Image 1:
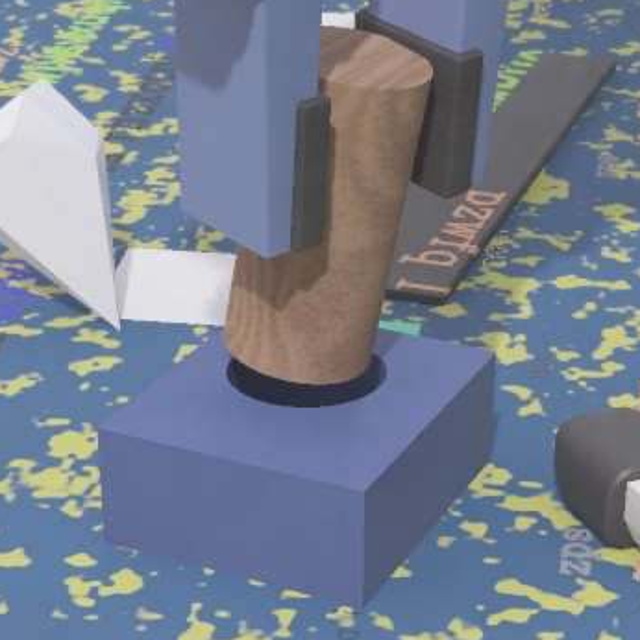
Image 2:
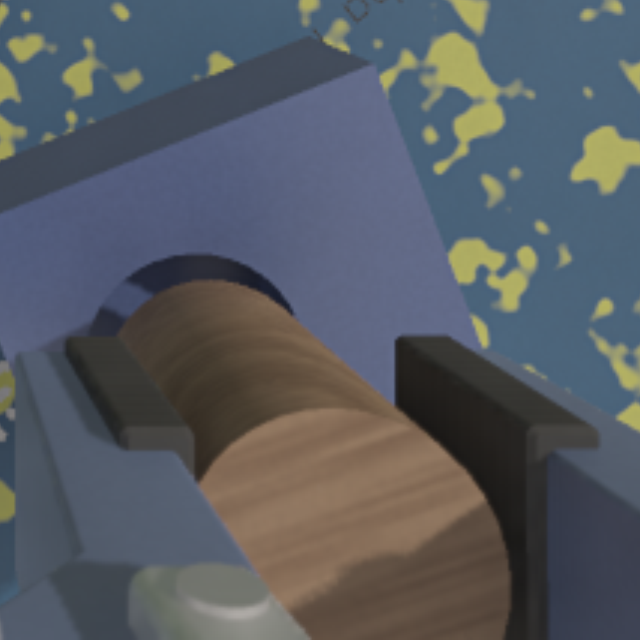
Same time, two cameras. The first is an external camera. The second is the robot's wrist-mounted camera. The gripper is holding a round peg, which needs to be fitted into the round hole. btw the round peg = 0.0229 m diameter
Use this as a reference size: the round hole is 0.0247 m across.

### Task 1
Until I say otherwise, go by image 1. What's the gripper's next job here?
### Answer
Tilt the round peg's rear end 10° left and 3° away from the camera, pivoting on its tip. Shift the round peg 1.4 mm right. Then slide it straight in.
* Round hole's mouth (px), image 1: [306, 370]
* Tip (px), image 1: [297, 346]
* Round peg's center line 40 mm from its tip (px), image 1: [344, 100]
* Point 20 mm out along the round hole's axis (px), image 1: [306, 249]
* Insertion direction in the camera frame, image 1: [-0.01, 0.85, 0.52]
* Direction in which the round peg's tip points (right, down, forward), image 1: [-0.18, 0.82, 0.55]
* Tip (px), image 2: [213, 389]
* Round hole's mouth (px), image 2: [194, 363]
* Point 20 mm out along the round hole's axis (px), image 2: [254, 450]
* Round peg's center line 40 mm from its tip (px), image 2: [316, 538]
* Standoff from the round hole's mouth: 4.1 mm
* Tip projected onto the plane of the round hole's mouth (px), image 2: [202, 373]
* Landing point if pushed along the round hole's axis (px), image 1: [297, 370]
